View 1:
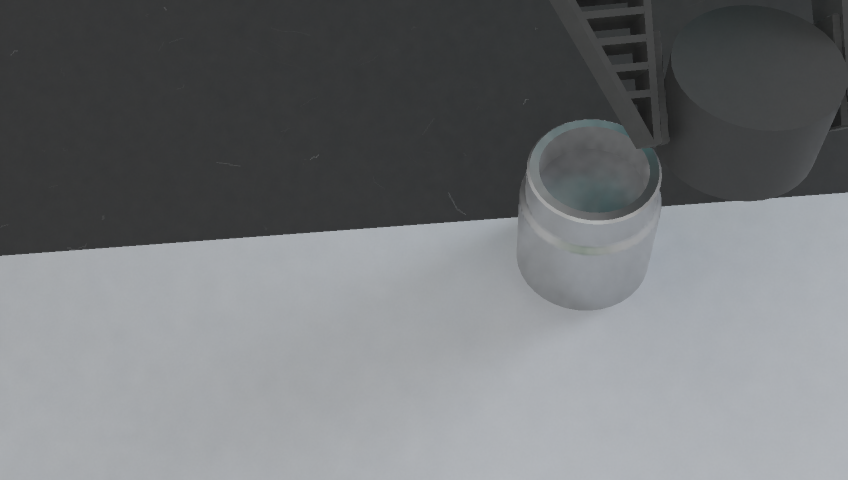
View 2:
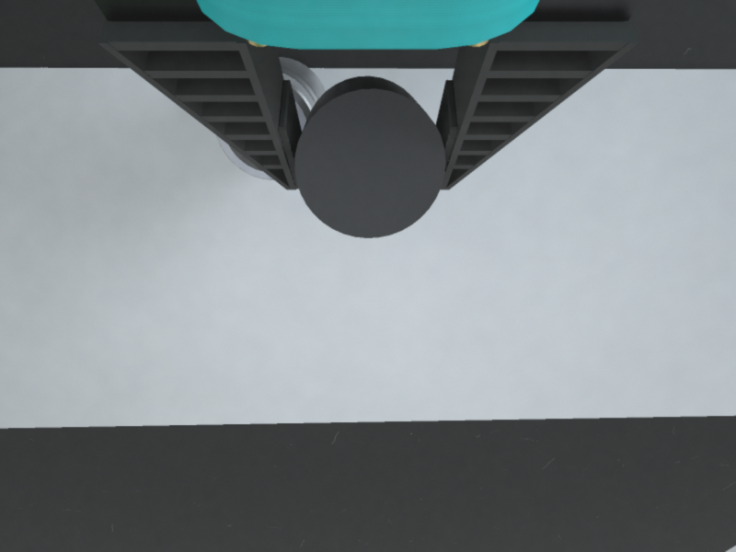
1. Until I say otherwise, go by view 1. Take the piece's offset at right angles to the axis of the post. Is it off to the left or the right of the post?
right
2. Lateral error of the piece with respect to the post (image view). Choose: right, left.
Right
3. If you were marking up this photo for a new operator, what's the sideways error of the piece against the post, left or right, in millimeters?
Right, 31.5 mm
